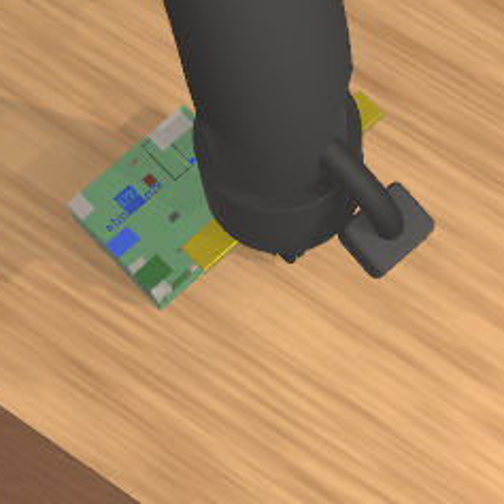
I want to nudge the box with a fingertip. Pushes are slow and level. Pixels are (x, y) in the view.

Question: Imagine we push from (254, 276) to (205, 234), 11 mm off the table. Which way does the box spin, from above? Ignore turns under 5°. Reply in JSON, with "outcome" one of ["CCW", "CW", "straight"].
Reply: {"outcome": "straight"}
